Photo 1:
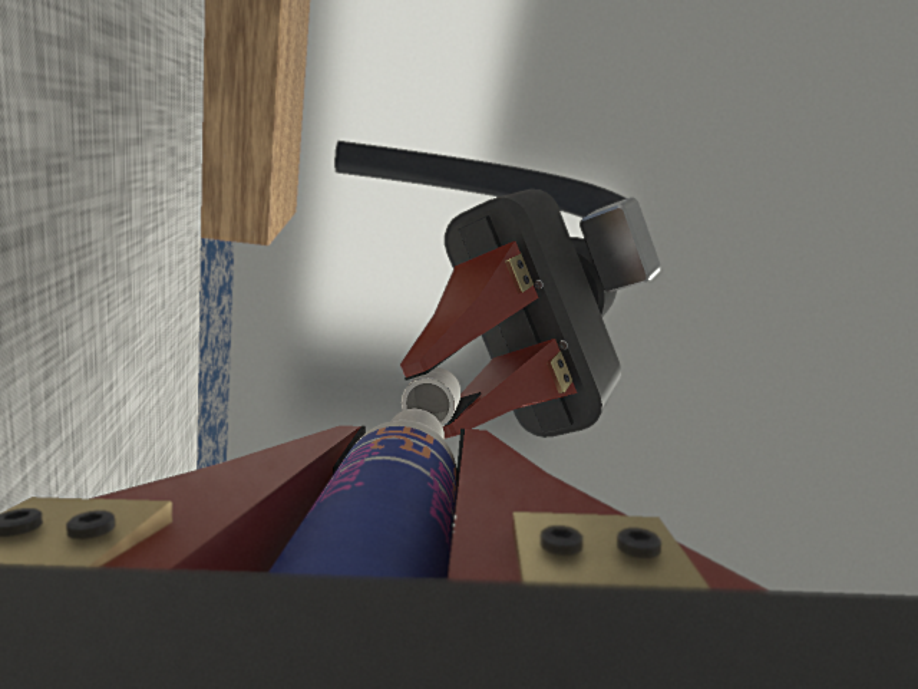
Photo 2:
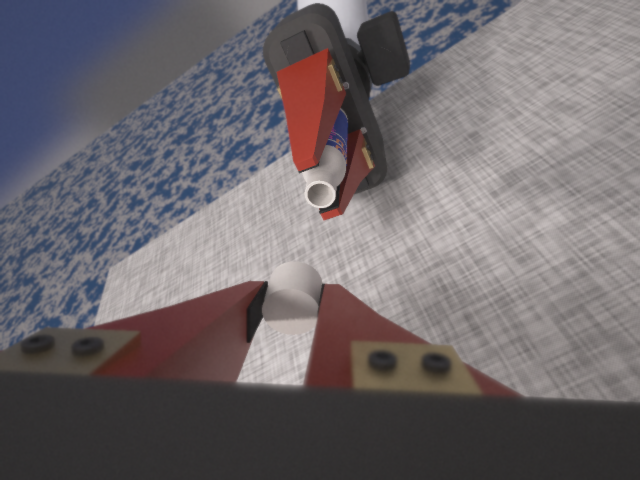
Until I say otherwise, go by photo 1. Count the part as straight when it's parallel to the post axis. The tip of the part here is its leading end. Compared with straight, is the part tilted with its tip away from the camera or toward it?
It's tilted with its tip away from the camera.

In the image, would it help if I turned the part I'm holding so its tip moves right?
Yes

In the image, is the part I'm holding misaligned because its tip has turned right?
No

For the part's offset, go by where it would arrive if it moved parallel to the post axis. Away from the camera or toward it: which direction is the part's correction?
Toward the camera.

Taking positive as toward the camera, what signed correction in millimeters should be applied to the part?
+6.4 mm

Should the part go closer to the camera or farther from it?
Closer
